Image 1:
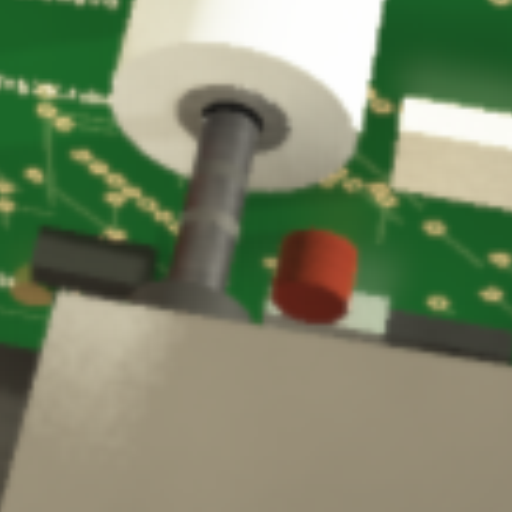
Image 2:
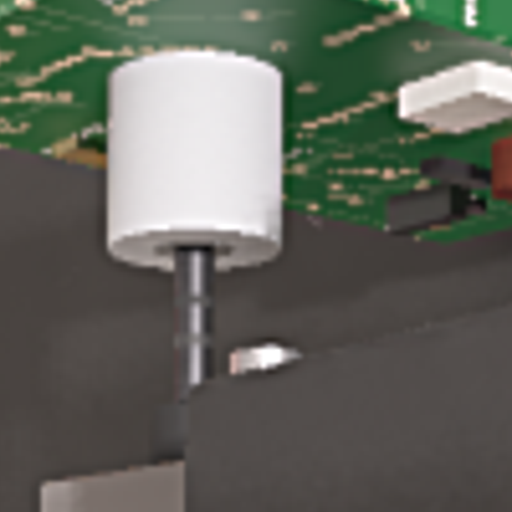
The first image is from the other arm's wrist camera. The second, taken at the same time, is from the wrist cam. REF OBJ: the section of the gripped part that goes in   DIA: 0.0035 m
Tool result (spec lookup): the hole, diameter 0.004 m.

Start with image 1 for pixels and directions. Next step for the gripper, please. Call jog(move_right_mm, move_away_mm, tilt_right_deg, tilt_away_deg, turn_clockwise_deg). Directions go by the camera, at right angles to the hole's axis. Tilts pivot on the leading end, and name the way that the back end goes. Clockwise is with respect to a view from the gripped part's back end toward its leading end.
jog(0.0, 0.0, 0, 0, 0)
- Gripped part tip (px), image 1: (232, 121)
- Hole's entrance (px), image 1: (232, 119)
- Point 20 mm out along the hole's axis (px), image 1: (170, 402)
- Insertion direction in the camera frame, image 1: [0.24, -0.75, 0.61]
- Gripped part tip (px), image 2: (194, 251)
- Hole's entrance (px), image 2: (194, 249)
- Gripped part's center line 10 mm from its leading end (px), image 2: (193, 363)
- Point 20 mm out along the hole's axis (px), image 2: (192, 474)
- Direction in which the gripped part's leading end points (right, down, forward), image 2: [0.01, -1.00, 0.02]
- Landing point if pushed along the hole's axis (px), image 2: (194, 249)
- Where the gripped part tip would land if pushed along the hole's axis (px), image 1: (232, 119)
